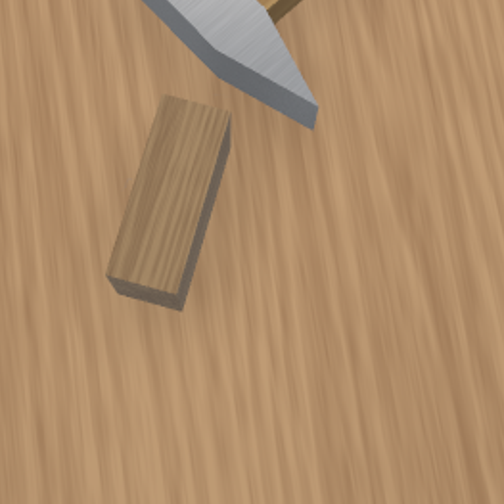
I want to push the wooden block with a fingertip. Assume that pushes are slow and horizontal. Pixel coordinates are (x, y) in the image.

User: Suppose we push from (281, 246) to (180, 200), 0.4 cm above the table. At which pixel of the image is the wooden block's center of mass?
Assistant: (172, 206)

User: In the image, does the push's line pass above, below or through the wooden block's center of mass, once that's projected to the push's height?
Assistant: Above it

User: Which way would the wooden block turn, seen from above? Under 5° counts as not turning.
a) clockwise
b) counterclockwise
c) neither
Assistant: b
